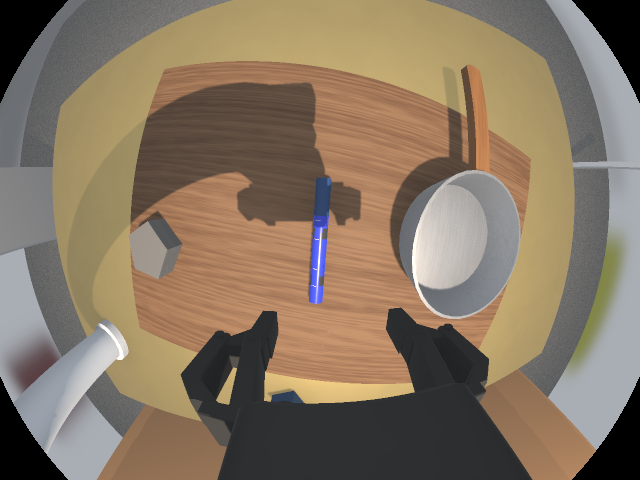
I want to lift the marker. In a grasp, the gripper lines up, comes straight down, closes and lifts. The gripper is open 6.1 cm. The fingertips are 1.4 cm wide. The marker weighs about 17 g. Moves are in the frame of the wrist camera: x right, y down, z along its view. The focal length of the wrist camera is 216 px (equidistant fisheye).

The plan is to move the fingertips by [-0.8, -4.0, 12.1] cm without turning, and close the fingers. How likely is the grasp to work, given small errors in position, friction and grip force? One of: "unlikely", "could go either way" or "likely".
could go either way
